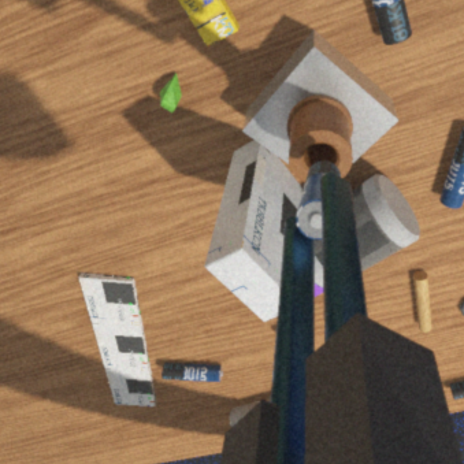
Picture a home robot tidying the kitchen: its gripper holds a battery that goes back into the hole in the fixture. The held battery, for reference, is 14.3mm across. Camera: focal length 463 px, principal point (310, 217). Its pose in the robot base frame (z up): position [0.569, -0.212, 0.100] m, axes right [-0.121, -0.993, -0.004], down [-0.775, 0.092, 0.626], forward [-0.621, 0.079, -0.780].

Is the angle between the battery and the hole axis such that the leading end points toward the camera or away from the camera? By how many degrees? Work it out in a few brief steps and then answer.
If it were straight, the battery would be seen about 34° from end-on
It's seen about 16° from end-on
Its tail end leans 34 - 16 = 18° toward the camera, so its leading end points away from the camera
Answer: 18 degrees away

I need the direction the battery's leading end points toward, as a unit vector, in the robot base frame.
[-0.30, -0.03, -0.95]

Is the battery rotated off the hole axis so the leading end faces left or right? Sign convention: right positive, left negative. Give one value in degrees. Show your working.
Leading end at (324, 176)
50 mm back along its center line: (317, 220)
If it were straight, that would be at (326, 258)
The difference has a component of 7.8 px left
At about 3.0 px/mm, that's 7.8 / 3.0 = 2.6 mm
Its tail end leans asin(2.6 / 50) = 3° that way, so its leading end points right
Answer: +3

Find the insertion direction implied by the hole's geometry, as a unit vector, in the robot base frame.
[0.00, 0.00, -1.00]

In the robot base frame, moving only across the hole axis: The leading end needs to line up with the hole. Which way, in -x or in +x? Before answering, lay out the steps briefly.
Move right ≈ -1.4 mm, along [-0.08, -1.00, 0.00]
Move away from the camera ≈ 1.7 mm, along [-1.00, 0.08, 0.00]
x: -1.4 × -0.08 + 1.7 × -1.0 = -1.6 mm
Answer: -x

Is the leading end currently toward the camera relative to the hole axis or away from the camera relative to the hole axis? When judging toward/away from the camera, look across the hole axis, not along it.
toward

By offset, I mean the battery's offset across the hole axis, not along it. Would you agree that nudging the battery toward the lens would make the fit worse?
Yes

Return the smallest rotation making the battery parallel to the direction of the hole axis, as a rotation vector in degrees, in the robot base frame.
[2, -18, 0]
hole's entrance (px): (320, 159)
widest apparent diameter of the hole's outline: 34 px
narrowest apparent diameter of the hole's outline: 29 px
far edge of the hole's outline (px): (321, 173)
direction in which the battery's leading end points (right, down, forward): [0.07, -0.36, 0.93]
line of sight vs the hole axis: 32 degrees
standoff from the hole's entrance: 17.0 mm
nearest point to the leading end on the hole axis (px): (321, 180)
